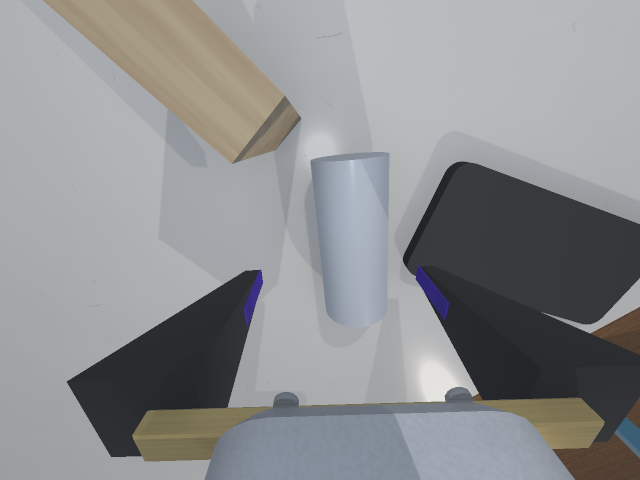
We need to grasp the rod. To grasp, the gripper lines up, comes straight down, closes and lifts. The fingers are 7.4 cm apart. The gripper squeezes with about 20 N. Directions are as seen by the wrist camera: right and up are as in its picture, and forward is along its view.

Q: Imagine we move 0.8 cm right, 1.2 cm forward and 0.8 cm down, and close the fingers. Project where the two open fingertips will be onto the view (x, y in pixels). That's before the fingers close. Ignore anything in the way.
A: (282, 287) and (422, 284)

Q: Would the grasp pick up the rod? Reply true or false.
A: true

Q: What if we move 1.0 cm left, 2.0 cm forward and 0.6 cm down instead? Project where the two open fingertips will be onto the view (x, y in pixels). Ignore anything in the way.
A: (253, 281) and (384, 278)

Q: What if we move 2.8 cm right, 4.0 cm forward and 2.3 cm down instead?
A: (320, 303) and (435, 300)
